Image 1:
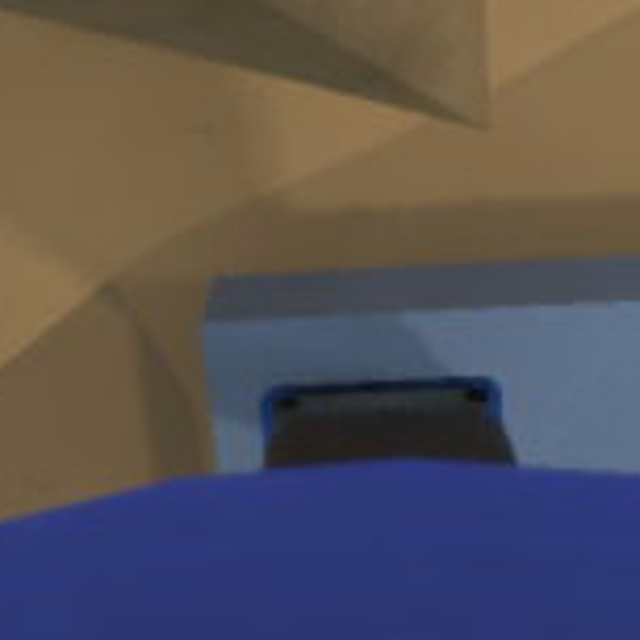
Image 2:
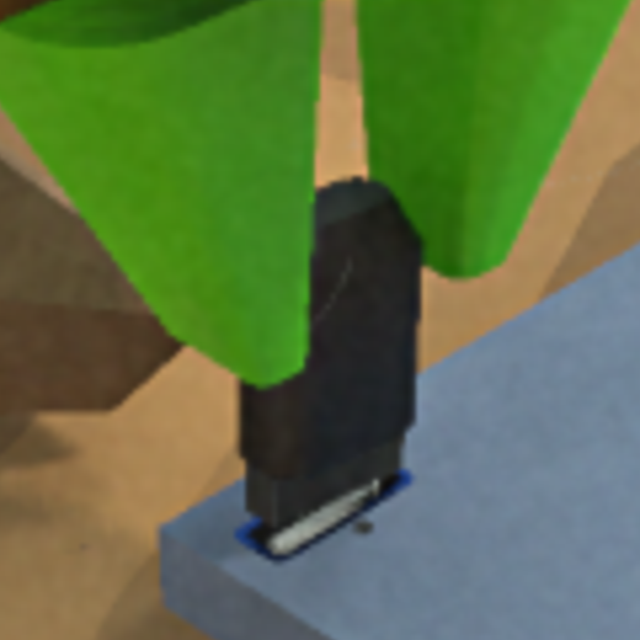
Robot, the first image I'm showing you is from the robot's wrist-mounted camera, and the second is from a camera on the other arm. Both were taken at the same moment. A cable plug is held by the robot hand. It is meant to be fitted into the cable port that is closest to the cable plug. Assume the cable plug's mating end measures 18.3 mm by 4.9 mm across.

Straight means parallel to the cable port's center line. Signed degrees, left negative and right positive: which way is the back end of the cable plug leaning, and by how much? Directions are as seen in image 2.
+3°

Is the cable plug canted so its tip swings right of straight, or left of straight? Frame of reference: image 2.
Left

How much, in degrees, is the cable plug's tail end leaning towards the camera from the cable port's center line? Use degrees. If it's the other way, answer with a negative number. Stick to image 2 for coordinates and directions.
-5

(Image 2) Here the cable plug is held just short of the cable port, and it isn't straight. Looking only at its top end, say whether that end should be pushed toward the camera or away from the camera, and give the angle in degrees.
Toward the camera, 5°

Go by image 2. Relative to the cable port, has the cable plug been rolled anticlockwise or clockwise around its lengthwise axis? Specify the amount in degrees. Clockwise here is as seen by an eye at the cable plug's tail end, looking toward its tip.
Clockwise, 3°

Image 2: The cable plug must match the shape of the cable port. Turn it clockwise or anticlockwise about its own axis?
Anticlockwise
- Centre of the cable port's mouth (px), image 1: [381, 420]
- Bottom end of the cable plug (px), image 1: [381, 430]
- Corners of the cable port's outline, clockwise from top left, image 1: [270, 397], [489, 386], [491, 442], [276, 453]
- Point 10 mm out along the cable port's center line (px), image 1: [380, 477]
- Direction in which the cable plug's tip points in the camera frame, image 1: [-0.13, -0.39, 0.91]
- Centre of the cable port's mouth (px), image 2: [325, 506]
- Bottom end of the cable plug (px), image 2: [325, 490]
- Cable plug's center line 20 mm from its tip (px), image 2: [330, 321]
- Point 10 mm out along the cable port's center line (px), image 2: [323, 428]
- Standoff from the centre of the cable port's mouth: 2.1 mm
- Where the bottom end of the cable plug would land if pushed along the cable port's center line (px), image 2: [325, 506]
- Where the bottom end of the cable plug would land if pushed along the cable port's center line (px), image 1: [381, 419]
